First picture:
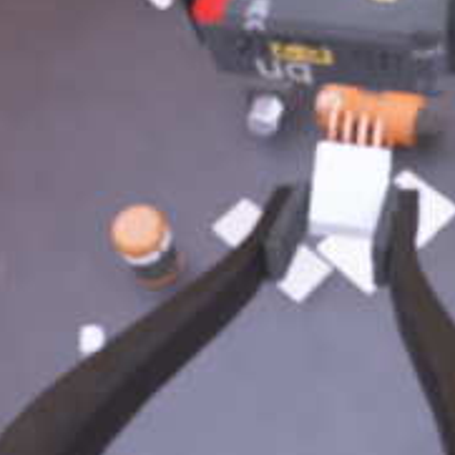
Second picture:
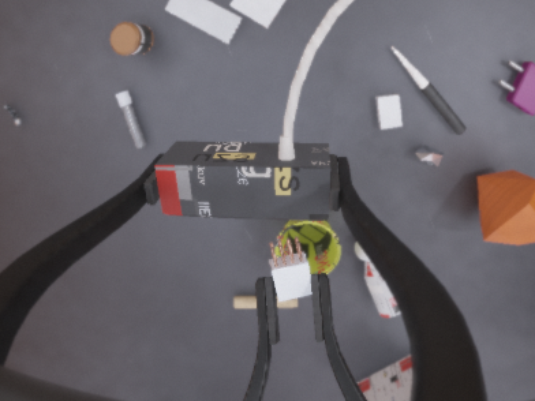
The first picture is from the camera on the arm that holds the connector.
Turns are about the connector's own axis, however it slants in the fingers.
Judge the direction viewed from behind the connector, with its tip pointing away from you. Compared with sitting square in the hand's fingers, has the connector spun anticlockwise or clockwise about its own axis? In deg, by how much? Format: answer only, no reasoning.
14° clockwise
